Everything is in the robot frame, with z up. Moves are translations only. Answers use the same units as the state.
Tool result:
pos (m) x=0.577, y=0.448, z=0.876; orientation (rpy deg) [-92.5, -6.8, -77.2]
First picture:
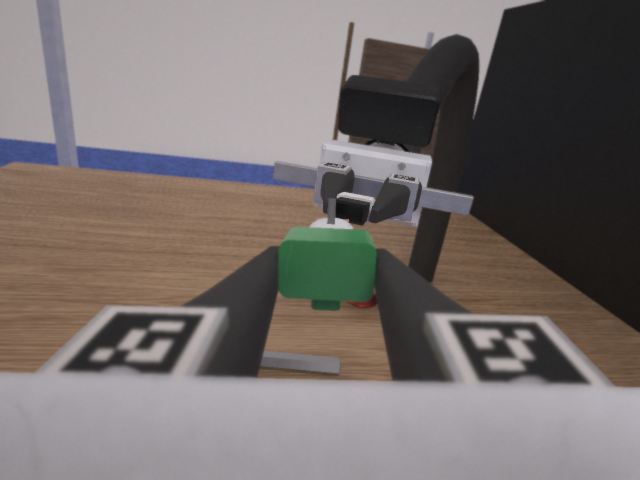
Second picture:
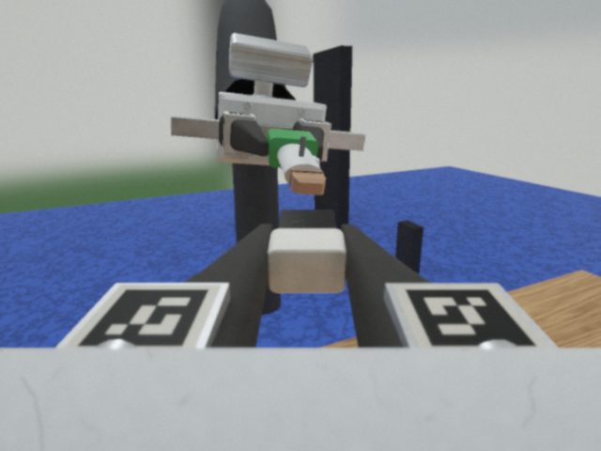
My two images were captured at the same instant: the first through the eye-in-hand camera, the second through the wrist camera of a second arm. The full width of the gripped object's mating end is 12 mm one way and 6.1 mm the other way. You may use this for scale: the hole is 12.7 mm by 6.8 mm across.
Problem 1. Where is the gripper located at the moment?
x=0.577, y=0.448, z=0.876
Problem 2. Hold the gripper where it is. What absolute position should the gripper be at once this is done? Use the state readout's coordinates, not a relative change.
x=0.577, y=0.448, z=0.876
